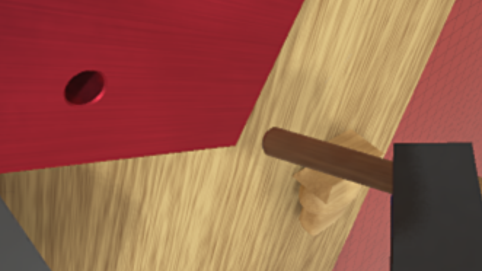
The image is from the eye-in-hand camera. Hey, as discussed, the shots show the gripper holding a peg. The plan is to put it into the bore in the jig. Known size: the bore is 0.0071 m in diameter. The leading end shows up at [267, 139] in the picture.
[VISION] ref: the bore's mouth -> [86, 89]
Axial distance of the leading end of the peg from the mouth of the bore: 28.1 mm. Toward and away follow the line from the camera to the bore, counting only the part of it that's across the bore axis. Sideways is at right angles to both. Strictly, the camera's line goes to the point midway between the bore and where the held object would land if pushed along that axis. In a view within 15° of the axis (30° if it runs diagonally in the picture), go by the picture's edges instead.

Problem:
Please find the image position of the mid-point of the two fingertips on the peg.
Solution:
[426, 173]
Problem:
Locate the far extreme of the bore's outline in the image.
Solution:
[98, 97]
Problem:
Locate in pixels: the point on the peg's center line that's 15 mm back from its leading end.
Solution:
[344, 163]
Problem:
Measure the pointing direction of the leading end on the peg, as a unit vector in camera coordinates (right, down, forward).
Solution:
[-0.93, -0.26, 0.27]
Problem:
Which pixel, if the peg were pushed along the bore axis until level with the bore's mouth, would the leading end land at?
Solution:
[169, 60]
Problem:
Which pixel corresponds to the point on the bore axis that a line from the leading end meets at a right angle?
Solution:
[186, 182]
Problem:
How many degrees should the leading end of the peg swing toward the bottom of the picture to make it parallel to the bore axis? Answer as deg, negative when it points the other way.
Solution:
-20
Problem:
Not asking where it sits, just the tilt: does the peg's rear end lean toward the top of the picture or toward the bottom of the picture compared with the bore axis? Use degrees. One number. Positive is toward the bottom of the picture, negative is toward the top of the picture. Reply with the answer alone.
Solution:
-20
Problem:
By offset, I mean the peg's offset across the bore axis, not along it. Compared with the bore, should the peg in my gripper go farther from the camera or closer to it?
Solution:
It should go closer to the camera.
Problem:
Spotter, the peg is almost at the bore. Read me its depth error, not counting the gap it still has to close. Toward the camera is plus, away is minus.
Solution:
-9.5 mm
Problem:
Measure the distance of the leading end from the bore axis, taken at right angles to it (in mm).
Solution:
16.8 mm
